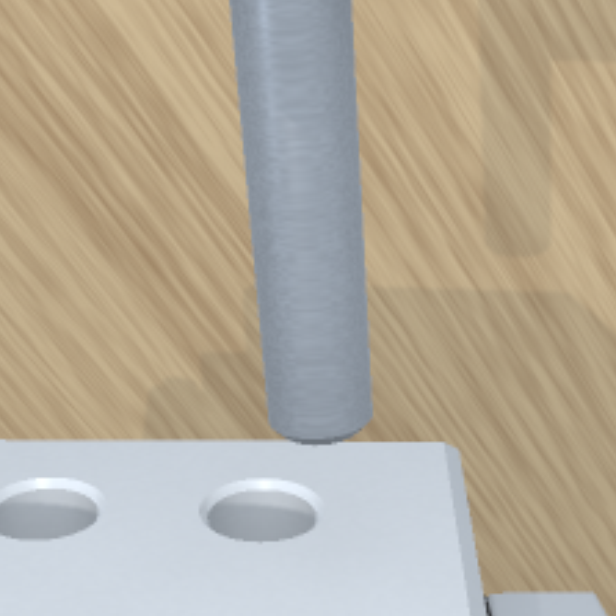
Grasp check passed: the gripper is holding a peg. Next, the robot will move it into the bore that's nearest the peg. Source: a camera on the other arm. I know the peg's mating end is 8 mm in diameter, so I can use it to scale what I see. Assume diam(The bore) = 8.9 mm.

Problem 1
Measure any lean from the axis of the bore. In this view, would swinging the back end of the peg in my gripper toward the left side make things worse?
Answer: Yes
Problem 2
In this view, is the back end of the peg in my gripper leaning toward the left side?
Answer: Yes
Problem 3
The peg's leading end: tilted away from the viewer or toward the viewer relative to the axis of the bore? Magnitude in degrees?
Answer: toward, 2.3°
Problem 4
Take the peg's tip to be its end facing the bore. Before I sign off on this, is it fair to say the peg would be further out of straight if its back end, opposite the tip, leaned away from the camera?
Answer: Yes
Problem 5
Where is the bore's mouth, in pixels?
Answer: (261, 509)
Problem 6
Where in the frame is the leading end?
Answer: (321, 428)
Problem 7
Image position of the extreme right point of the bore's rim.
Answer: (316, 509)
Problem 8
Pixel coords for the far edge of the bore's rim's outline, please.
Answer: (262, 482)
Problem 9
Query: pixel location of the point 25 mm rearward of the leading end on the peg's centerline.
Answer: (296, 91)
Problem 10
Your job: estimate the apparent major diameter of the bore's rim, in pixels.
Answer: 109 px
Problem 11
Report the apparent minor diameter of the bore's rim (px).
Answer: 55 px
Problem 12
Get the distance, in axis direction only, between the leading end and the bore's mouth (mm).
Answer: 8 mm
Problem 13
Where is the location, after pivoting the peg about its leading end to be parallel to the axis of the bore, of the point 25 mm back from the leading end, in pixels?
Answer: (326, 93)
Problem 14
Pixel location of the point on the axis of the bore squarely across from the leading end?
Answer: (260, 416)
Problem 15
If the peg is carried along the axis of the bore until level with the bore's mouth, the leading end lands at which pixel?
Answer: (319, 522)
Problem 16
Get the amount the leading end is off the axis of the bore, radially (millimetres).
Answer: 5 mm
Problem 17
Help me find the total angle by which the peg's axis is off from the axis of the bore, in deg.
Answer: 5.0°
